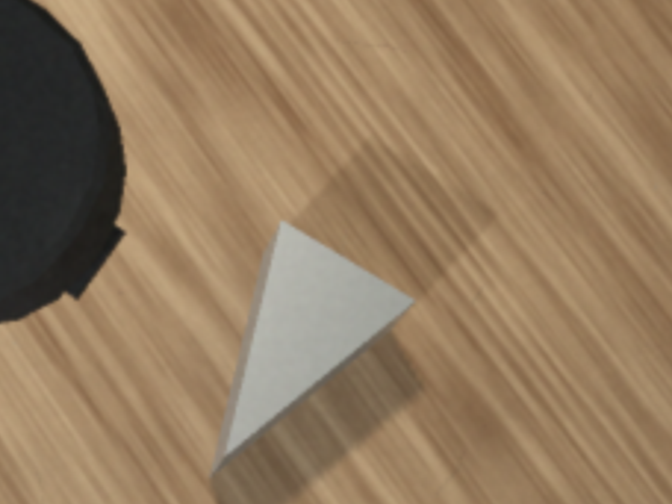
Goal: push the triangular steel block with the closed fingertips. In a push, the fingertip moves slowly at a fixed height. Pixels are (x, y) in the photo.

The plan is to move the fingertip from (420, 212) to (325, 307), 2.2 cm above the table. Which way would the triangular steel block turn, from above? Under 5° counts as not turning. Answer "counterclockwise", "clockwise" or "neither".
neither
